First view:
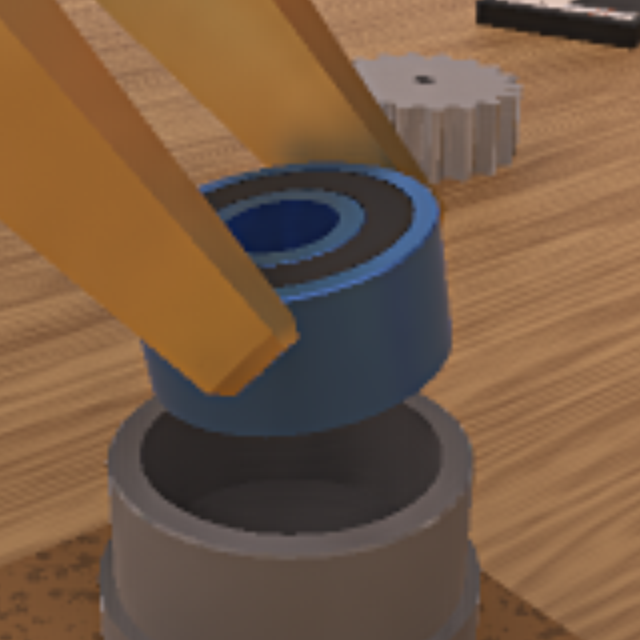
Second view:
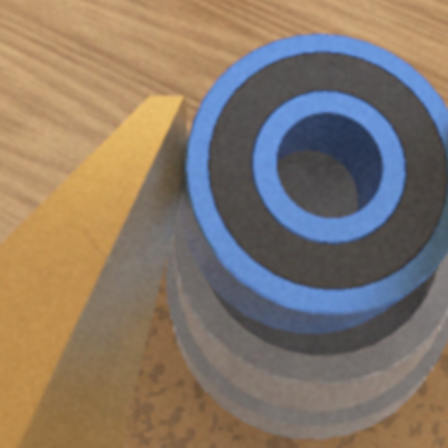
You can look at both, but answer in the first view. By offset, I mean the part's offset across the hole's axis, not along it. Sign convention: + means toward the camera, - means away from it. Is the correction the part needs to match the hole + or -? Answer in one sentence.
The correction is +.

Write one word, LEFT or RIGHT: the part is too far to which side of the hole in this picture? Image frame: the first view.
RIGHT

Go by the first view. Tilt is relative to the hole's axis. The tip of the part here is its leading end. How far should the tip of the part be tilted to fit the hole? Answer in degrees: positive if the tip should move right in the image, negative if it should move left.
-9°

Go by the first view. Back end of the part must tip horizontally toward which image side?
Right

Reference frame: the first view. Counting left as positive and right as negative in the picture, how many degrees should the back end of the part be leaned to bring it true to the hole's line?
-9°

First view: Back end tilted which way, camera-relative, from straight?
Toward the camera.

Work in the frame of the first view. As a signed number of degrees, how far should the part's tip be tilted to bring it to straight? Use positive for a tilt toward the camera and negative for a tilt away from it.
+2°

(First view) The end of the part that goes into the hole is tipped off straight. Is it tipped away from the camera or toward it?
away
